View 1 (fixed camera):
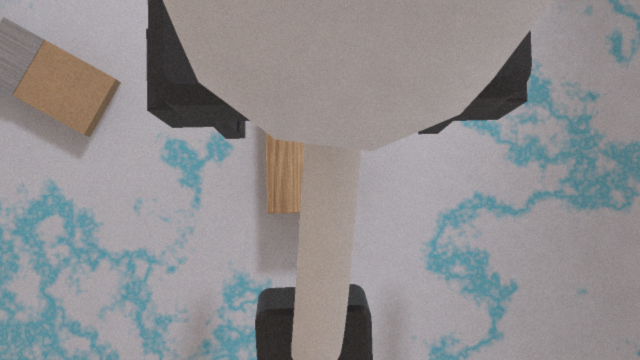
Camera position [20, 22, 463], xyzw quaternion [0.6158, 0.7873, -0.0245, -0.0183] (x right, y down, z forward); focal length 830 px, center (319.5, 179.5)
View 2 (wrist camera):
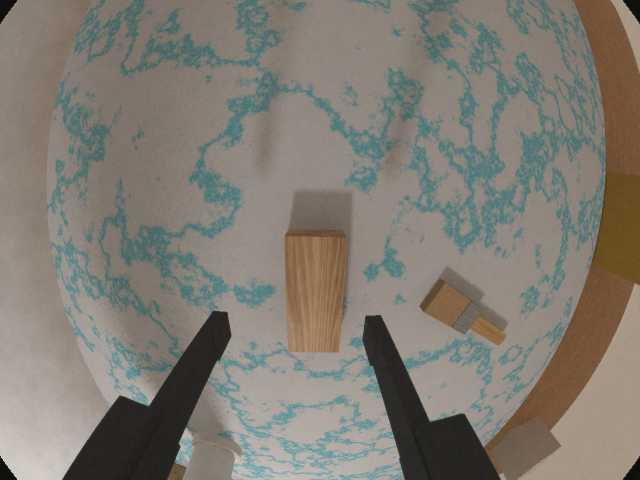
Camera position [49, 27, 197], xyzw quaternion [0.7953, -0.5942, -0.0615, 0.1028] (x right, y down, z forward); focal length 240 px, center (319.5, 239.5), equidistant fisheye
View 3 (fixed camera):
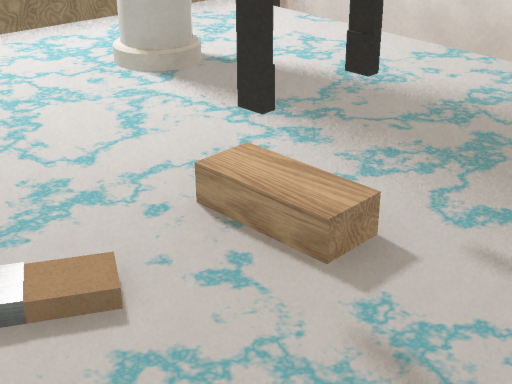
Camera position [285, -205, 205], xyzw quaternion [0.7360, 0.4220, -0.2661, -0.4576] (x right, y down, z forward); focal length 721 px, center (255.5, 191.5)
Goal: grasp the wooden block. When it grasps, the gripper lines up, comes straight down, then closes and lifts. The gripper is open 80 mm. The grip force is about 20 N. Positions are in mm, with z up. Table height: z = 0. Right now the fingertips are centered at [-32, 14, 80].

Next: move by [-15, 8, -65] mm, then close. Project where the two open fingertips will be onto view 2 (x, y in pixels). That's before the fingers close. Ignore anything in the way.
[242, 293] and [334, 296]

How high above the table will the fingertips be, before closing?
15 mm

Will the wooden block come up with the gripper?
No
